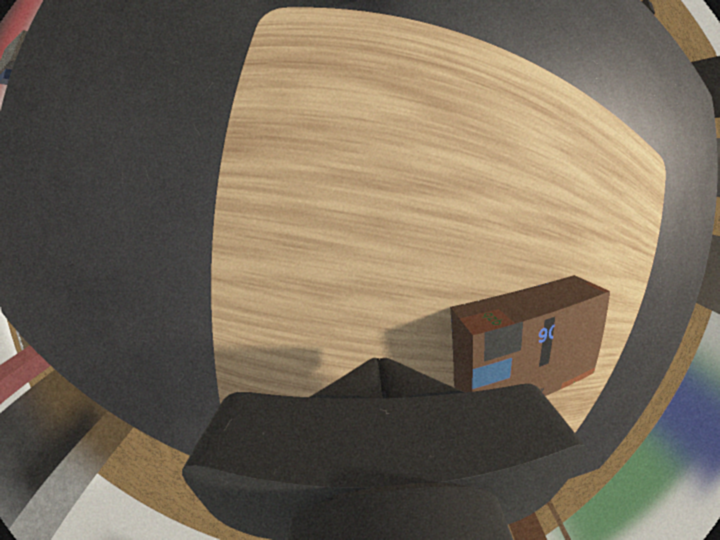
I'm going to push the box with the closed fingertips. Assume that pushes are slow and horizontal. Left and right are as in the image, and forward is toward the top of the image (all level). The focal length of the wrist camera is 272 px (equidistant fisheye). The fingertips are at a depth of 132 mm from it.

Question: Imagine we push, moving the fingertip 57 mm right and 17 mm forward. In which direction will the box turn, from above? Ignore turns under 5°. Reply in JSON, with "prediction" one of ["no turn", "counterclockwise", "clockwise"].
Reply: {"prediction": "clockwise"}

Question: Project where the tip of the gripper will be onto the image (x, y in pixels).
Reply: (488, 332)
